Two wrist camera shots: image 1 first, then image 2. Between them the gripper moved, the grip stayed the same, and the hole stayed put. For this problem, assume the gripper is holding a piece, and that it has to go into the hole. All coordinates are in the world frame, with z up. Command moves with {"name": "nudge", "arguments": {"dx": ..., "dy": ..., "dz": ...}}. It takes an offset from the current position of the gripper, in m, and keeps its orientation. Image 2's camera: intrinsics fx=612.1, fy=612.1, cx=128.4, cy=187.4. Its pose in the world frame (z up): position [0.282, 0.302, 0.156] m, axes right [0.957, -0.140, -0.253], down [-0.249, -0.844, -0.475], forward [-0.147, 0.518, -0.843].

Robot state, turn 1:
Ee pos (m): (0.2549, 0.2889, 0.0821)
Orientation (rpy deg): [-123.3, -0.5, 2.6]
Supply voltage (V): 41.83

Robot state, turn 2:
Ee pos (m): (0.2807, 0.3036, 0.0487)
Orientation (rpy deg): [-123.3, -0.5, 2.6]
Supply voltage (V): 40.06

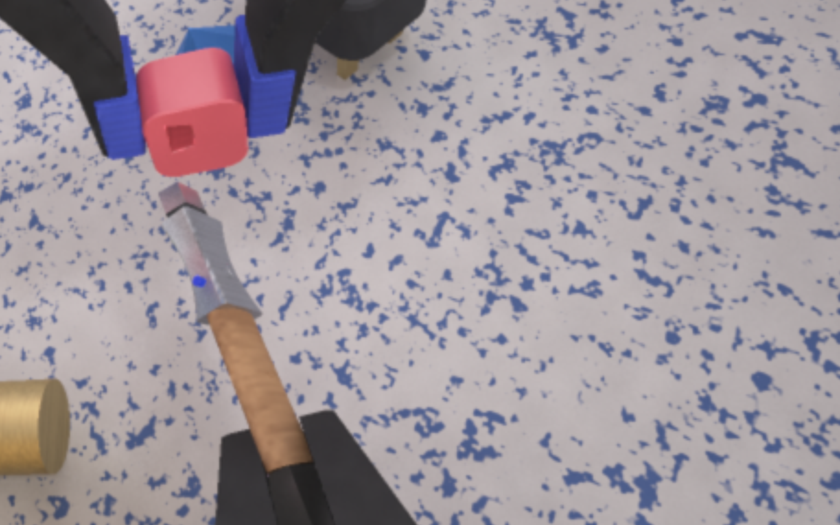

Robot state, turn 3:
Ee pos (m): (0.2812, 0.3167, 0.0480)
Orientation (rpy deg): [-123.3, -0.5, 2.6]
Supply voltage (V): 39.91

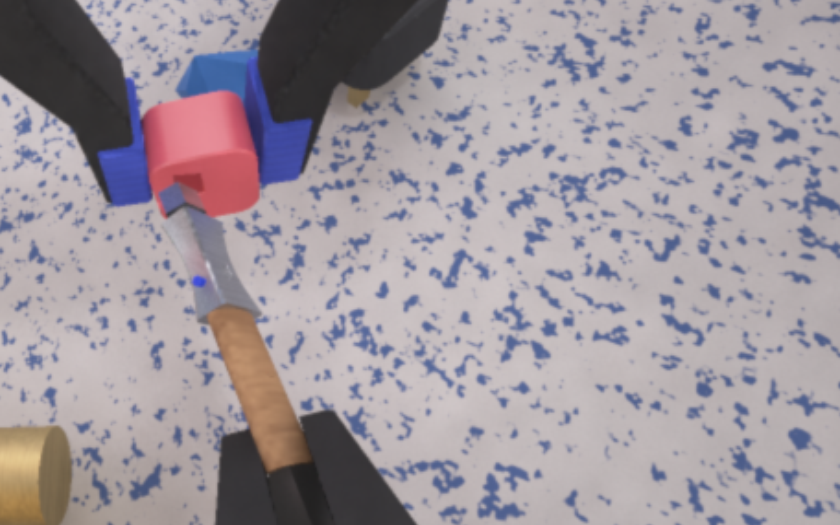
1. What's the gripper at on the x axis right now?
0.2812 m
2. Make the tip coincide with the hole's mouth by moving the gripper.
{"name": "nudge", "arguments": {"dx": 0.0021, "dy": 0.0033, "dz": -0.0043}}
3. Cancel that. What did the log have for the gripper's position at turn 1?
(0.2549, 0.2889, 0.0821)
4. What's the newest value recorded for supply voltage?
39.91 V
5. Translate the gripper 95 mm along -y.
{"name": "nudge", "arguments": {"dx": 0.0000, "dy": -0.0950, "dz": 0.0000}}
